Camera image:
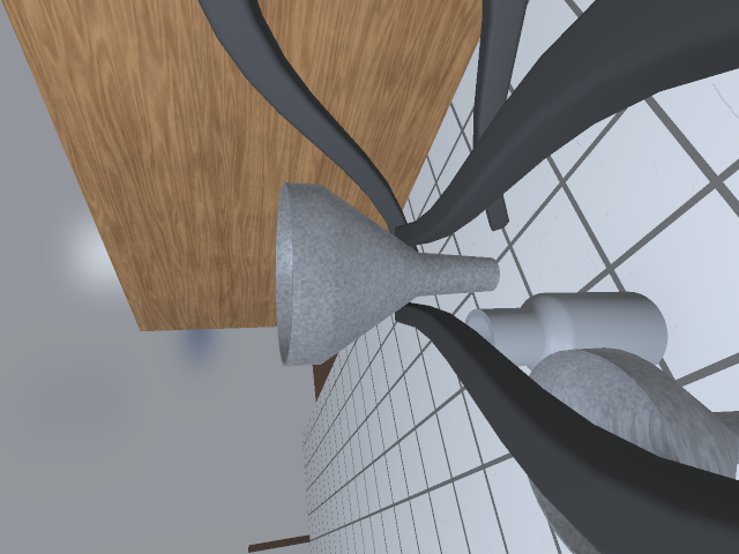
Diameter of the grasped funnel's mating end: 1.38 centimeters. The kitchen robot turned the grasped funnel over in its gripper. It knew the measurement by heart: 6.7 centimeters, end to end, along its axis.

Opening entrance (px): (477, 338)
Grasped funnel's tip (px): (490, 274)
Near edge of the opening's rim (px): (490, 339)
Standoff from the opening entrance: 0.6 mm
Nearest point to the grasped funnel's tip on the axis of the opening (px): (476, 338)
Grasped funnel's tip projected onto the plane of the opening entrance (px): (491, 274)
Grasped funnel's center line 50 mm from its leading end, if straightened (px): (342, 274)

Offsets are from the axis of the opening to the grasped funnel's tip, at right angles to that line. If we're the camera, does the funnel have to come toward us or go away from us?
away from us
